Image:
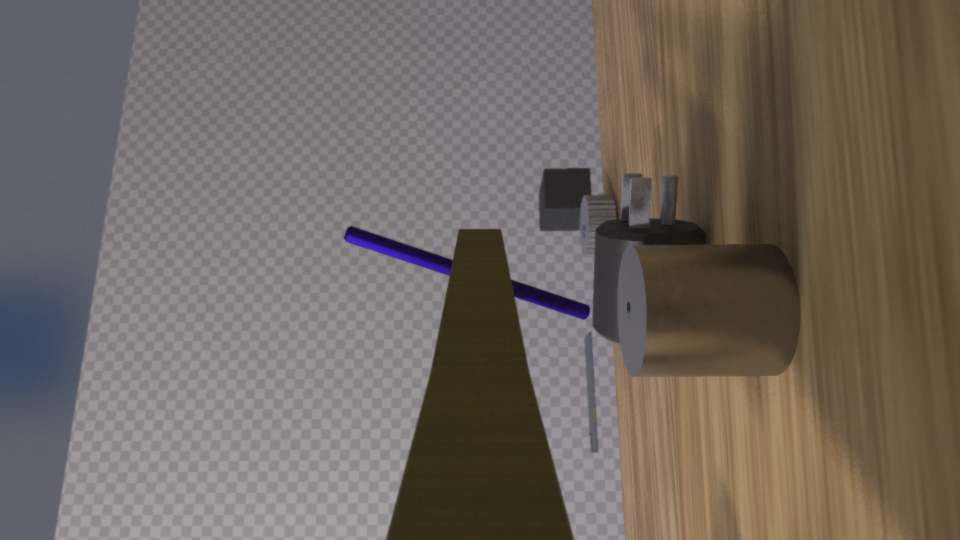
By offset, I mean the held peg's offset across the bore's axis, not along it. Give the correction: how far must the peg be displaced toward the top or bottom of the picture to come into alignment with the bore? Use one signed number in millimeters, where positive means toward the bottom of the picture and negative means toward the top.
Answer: -0.9 mm
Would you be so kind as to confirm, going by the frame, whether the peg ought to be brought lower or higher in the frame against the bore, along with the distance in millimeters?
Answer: Higher, 0.9 mm
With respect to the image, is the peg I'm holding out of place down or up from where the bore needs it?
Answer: down
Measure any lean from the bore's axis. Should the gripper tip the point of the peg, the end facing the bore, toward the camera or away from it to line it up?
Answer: Toward the camera
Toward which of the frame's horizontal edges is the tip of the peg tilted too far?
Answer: Toward the bottom edge
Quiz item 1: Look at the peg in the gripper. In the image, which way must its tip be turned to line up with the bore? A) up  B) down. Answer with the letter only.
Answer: A
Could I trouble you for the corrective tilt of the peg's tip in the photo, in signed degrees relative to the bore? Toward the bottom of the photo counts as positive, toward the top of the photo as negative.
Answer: -18°
